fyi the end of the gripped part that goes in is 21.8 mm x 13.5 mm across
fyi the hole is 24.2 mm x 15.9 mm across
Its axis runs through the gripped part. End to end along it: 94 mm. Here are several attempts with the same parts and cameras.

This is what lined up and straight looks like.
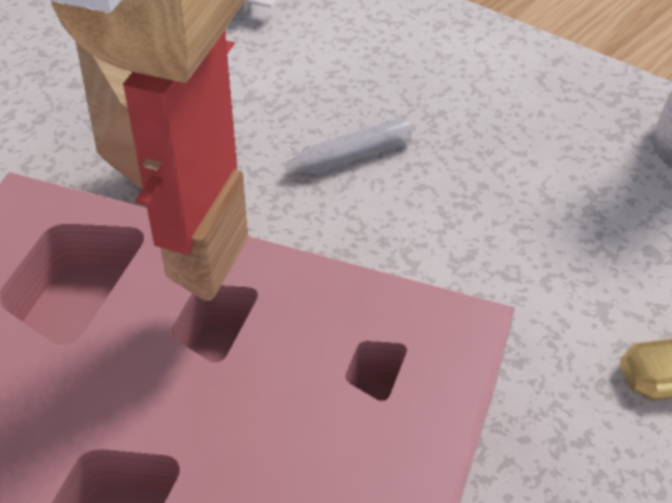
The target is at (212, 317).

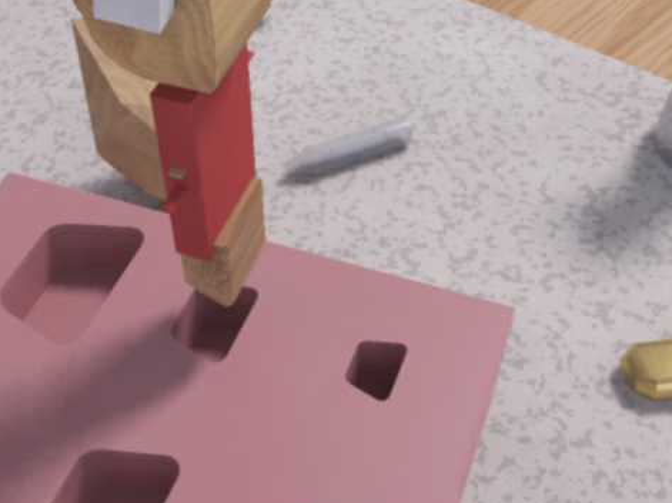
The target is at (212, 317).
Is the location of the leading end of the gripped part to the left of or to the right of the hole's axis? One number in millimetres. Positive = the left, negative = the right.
-4.0
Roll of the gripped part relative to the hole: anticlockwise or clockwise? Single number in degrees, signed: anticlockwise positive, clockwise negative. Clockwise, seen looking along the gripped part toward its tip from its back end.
0.5
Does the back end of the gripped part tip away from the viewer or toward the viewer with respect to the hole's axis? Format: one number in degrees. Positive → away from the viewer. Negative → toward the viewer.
0.2
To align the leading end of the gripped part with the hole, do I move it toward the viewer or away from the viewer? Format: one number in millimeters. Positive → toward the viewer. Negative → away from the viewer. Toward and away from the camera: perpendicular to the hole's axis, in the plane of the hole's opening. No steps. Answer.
1.0
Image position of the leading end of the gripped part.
(223, 267)
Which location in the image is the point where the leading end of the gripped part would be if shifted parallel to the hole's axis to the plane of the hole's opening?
(228, 312)
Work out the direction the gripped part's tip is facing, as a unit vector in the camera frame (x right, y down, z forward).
[0.07, 0.67, 0.74]

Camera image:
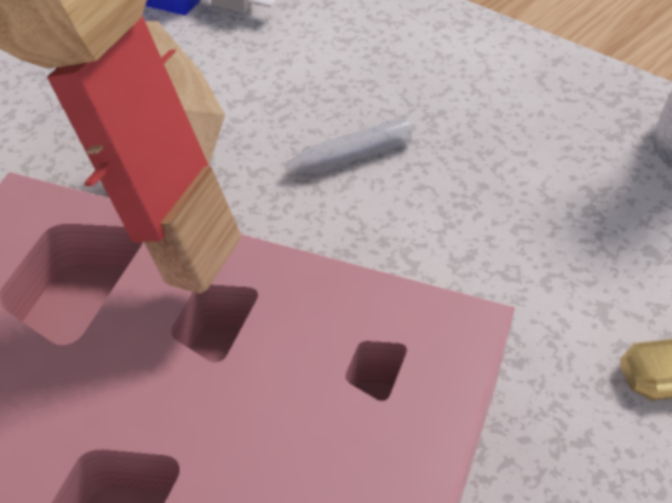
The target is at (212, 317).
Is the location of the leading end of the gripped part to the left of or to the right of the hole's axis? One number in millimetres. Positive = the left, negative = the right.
0.9
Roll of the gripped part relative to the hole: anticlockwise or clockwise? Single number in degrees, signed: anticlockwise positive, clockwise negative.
0.2
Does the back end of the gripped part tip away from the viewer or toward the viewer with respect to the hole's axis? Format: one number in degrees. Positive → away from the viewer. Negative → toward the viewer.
15.5
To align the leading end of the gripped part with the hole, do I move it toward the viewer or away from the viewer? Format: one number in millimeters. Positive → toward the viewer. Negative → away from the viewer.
4.9
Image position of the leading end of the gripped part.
(201, 264)
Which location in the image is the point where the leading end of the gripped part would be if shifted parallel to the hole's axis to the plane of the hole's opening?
(206, 302)
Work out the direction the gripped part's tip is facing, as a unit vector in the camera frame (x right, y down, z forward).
[0.36, 0.77, 0.52]

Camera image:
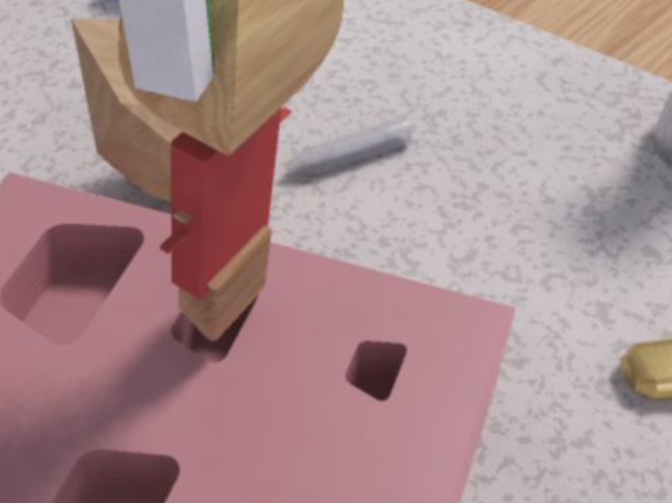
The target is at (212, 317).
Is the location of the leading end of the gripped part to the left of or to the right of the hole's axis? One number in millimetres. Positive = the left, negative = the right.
-1.9
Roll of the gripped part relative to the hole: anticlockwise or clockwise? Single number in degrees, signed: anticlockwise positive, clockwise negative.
-12.2
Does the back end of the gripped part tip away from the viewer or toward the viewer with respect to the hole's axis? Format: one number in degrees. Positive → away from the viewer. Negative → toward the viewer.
-3.3
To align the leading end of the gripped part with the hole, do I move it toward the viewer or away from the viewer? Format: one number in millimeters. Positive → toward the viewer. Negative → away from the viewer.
-0.7
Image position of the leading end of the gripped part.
(218, 300)
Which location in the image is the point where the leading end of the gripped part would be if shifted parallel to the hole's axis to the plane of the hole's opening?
(220, 318)
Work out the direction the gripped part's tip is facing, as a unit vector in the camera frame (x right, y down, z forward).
[-0.04, 0.63, 0.77]

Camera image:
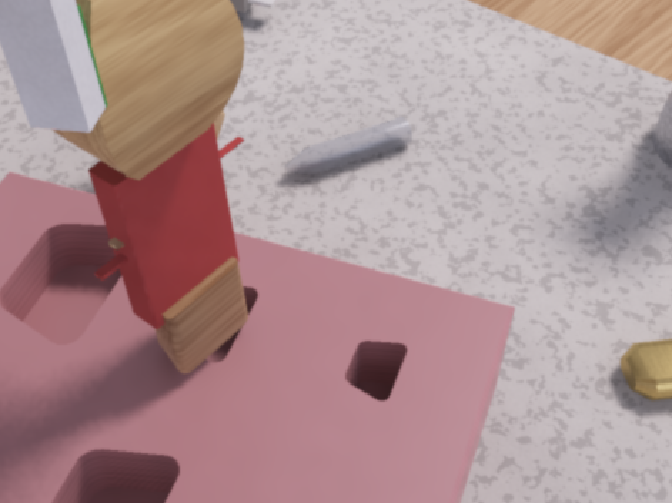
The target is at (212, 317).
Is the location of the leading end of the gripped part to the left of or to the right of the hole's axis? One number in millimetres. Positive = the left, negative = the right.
3.7
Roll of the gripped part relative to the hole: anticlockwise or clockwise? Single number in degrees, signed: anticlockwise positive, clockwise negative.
-20.3
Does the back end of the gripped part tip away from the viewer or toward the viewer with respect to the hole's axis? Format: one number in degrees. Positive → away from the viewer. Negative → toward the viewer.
2.9
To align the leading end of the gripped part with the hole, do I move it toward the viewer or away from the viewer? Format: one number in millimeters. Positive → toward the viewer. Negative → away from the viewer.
-6.3
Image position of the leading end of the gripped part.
(199, 334)
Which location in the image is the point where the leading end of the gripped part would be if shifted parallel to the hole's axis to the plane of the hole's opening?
(200, 340)
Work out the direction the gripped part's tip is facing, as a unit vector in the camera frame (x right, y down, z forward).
[0.14, 0.69, 0.71]

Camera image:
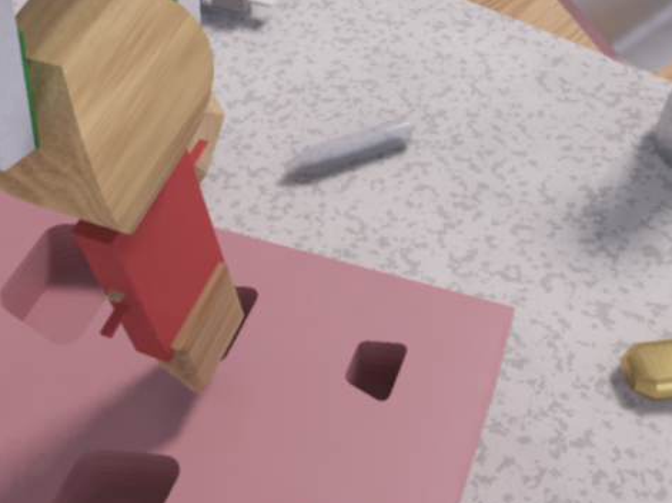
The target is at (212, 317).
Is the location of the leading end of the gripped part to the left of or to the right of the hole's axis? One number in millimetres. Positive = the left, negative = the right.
4.1
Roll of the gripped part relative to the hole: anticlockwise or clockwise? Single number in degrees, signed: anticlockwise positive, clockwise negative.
-3.7
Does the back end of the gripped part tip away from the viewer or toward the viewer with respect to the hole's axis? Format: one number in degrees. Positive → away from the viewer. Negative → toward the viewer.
-6.2
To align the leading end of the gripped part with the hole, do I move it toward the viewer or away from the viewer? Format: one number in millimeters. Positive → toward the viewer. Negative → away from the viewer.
-15.7
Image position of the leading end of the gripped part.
(198, 345)
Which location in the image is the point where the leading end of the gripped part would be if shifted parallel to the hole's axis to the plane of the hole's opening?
(202, 372)
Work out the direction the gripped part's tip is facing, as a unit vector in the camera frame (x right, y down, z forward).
[0.18, 0.56, 0.81]

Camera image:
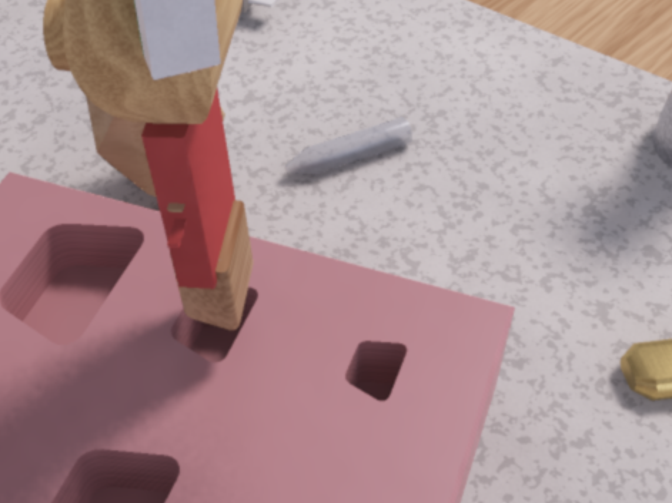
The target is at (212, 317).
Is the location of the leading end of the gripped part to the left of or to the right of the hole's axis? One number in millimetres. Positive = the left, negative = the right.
-2.2
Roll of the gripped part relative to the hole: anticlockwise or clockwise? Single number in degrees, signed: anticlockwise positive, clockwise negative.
13.3
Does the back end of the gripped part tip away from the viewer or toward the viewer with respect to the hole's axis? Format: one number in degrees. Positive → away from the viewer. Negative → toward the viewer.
1.4
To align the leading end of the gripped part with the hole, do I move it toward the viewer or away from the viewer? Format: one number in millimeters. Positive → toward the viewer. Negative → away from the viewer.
-1.6
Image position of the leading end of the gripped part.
(218, 293)
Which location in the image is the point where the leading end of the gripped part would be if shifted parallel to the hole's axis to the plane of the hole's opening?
(221, 321)
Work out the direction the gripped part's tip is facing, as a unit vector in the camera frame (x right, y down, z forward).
[0.12, 0.68, 0.73]
